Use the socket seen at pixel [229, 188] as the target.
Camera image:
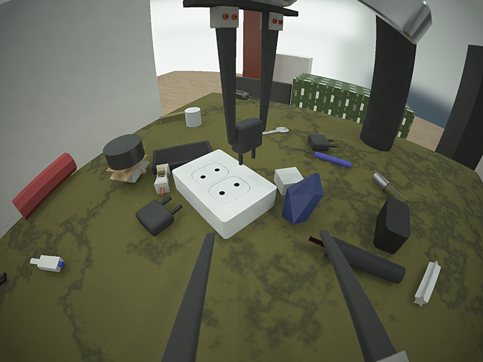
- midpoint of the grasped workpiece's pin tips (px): (247, 161)
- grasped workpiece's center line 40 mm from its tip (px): (247, 125)
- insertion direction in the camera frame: [-0.01, 0.77, 0.64]
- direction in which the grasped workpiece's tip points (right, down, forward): [0.01, 0.80, 0.59]
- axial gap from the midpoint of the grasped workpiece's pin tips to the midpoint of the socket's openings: 14.1 mm
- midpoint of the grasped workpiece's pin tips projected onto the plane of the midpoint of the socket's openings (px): (246, 171)
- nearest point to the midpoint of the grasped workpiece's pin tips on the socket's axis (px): (229, 177)
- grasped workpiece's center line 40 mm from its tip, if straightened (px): (248, 126)

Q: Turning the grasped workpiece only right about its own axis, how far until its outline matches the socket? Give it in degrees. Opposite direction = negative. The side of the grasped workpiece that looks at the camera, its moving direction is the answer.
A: -3

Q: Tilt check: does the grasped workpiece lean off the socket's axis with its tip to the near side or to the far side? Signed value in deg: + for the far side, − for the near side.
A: -4

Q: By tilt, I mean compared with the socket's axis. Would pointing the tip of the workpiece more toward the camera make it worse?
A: Yes

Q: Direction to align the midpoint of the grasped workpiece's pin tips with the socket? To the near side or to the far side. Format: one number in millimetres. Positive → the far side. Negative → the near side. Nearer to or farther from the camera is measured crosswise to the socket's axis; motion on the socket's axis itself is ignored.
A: -28.0

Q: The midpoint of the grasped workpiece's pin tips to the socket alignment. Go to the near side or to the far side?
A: near side
